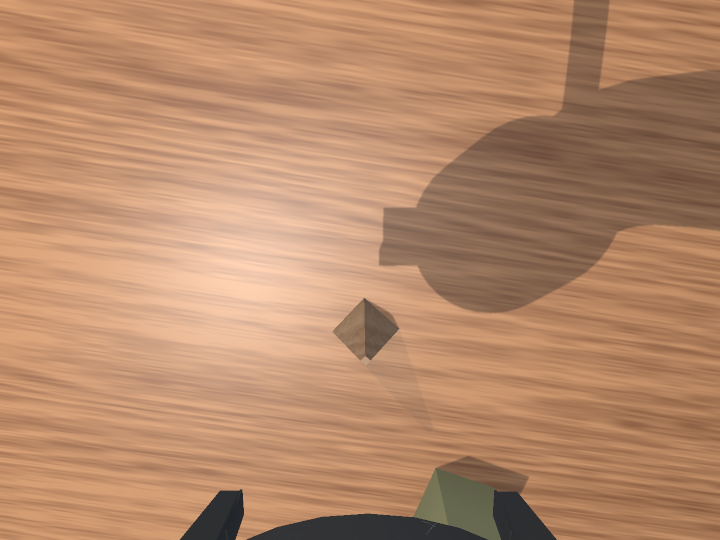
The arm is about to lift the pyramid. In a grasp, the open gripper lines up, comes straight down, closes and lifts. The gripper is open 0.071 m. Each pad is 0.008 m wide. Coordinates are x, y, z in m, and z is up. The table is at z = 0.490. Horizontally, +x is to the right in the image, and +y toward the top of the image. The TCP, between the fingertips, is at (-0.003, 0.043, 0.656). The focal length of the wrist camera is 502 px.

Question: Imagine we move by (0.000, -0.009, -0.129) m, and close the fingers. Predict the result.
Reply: It's held firmly, and lifts cleanly.

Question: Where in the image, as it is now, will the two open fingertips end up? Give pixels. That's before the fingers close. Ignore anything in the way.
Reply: (301, 354) and (433, 354)
